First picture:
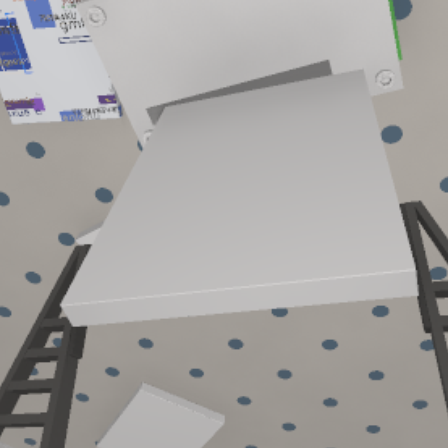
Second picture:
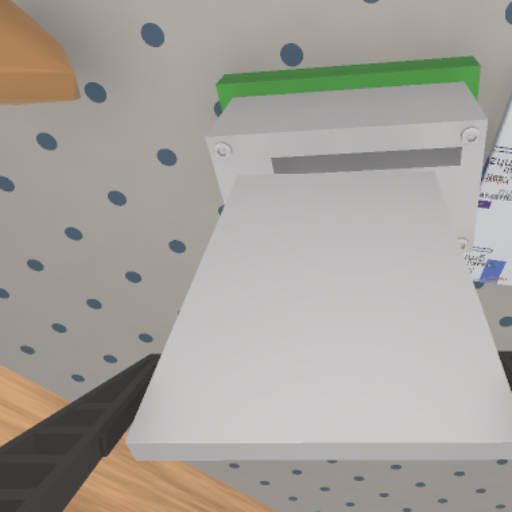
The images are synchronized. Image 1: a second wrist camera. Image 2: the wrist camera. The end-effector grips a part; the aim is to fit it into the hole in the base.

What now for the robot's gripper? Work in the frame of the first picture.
Turn the part 3 deg anticlockwise, as seen from its back end. Shift the part 9.0 mm to the left and 5.5 mm away from the viewer. Then push it straight in.
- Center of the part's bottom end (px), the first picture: (262, 97)
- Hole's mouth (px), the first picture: (236, 94)
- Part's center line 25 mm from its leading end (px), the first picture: (256, 132)
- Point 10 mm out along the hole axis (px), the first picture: (233, 106)
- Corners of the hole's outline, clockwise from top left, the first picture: (145, 108), (328, 59), (333, 79), (153, 125)
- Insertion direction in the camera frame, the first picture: [0.09, -0.51, 0.86]
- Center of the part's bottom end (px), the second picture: (335, 180)
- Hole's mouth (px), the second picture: (365, 161)
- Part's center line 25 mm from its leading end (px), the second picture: (334, 223)
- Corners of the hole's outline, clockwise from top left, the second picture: (270, 157), (462, 146), (460, 165), (274, 175)
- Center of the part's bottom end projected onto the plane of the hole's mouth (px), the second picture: (337, 165)
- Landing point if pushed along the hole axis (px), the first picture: (263, 84)
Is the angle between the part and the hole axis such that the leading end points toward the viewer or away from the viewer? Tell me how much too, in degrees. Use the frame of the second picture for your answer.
0 deg
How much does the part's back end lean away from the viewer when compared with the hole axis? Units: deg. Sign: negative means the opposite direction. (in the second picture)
0
